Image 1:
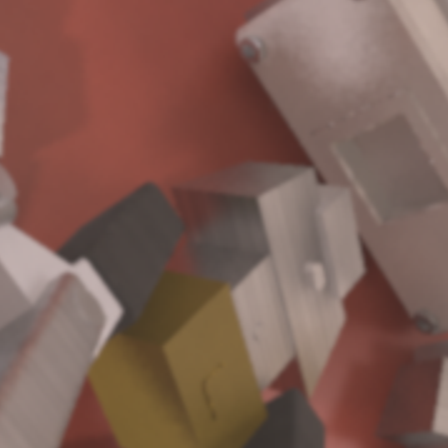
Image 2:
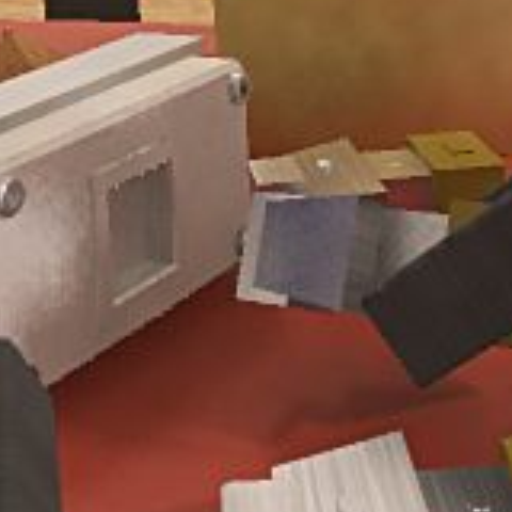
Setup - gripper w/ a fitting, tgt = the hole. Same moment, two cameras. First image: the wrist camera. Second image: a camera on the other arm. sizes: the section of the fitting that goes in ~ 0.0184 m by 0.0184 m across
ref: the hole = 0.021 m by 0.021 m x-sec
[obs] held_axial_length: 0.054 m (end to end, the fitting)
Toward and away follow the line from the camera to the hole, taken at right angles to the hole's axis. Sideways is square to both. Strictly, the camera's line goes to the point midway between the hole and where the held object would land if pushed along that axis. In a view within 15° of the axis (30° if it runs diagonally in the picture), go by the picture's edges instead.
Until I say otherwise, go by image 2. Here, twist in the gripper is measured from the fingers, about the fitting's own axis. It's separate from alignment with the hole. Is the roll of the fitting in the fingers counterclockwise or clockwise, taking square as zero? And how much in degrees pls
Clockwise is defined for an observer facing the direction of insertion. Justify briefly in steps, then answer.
Across its tip, its midline runs from (259, 300) to (275, 201)
Square in the fingers, that would run from (269, 297) to (264, 203)
So it's rolled about 26° clockwise
=> 26° clockwise
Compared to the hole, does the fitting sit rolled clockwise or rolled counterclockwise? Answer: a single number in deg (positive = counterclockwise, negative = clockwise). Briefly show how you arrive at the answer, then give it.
Across its tip, its midline runs from (259, 300) to (275, 201)
Matched to the hole, that would run from (269, 297) to (264, 203)
So it's rolled about 26° clockwise
=> -26
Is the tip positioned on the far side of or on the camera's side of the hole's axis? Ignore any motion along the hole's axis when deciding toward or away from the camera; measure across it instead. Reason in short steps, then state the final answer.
Image 2: tip at (267, 251), hole at (144, 230)
Image 1: tip at (316, 223), hole at (390, 172)
Let g be the gap along the axis, d the offset away from image 2's camera, and s the offset downward in image 2
s ≈ 0.2 mm
In image 2 it looks 21.9 mm out along the axis: 0.85 g + 0.53 d = 21.9
In image 1 it looks -3.4 mm across the axis (right is positive): 0.75 d - 0.66 s = -3.4
Solving: g = 28.5 mm, d = -4.4 mm
=> Camera's side
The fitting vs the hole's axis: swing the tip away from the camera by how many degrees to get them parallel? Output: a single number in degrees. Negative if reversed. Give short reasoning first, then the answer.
If it were straight, the fitting would be seen about 63° from end-on
It's seen about 62° from end-on
Its back end leans 63 - 62 = 1° towards the camera, so its tip points away from the camera
=> -1
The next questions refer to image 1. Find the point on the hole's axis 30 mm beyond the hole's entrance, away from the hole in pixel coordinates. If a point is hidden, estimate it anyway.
(318, 246)
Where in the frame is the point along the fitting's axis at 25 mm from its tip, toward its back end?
(243, 297)
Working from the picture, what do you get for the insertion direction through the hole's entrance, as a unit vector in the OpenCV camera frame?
[0.53, -0.57, 0.63]
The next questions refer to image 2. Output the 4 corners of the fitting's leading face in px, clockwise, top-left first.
(252, 193), (297, 208), (281, 305), (235, 295)
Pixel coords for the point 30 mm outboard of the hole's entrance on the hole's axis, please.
(286, 252)
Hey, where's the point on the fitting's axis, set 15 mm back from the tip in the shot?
(344, 260)
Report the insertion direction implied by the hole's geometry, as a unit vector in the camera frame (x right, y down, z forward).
[-0.77, -0.08, 0.63]
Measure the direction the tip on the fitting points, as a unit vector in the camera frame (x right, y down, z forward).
[-0.77, -0.06, 0.64]
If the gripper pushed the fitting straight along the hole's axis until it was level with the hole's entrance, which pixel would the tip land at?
(131, 229)
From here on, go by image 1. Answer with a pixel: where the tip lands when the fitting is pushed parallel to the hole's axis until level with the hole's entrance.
(386, 155)
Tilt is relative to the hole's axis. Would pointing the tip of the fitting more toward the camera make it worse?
No
